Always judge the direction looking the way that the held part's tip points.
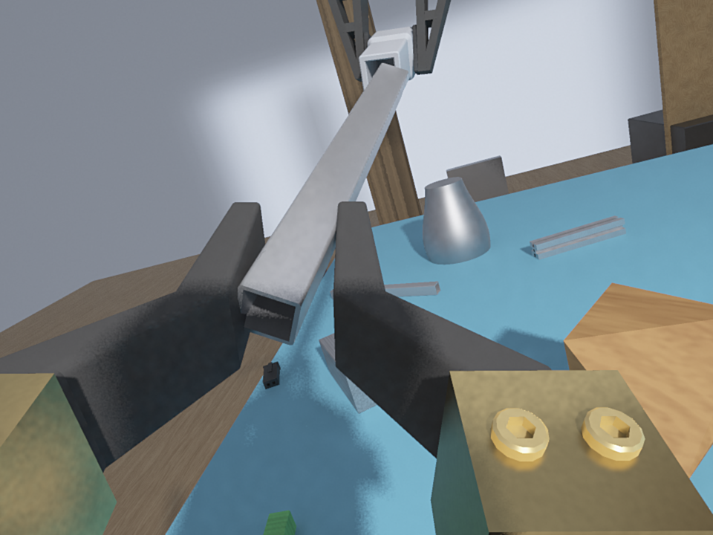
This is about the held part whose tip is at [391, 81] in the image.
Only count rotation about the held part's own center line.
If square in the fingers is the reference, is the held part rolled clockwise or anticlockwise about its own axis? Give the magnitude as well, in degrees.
Clockwise, 13 deg
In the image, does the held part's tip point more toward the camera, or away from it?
Away
